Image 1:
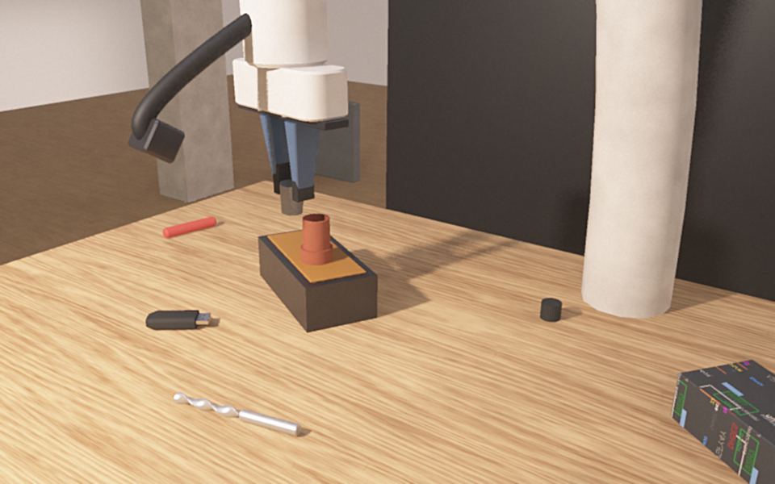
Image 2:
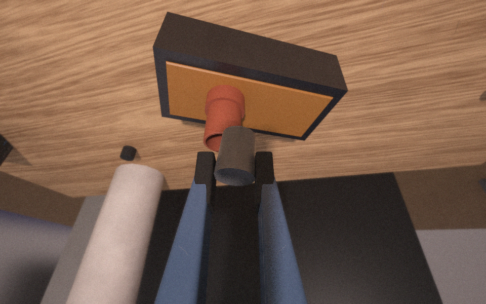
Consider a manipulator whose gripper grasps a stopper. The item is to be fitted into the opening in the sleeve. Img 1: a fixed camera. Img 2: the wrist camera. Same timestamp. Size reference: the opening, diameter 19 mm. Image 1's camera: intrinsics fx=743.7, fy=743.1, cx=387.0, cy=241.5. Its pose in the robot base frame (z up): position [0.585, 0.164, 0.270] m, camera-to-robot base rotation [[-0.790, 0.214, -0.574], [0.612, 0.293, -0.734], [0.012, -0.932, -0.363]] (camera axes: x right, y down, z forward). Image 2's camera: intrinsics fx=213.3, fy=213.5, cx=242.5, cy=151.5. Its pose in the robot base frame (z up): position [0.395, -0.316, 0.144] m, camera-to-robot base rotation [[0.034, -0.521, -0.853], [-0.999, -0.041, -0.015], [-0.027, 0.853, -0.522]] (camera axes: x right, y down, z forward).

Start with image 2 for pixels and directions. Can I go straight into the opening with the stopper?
No. Swing the stopper's back end 3° to the right, pivoting on its leading end. Move the stopper 9.1 mm to the left and 16.2 mm further from the camera. Then slide it straight in.
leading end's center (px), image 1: (292, 211)
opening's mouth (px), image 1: (316, 217)
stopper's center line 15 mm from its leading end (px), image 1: (292, 193)
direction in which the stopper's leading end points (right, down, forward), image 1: [-0.05, 0.92, 0.40]
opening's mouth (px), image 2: (221, 143)
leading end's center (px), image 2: (238, 136)
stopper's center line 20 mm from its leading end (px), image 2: (234, 171)
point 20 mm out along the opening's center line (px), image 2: (218, 174)
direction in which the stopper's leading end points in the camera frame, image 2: [0.08, -0.85, 0.51]
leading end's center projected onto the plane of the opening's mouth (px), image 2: (239, 127)
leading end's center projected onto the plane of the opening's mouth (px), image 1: (292, 218)
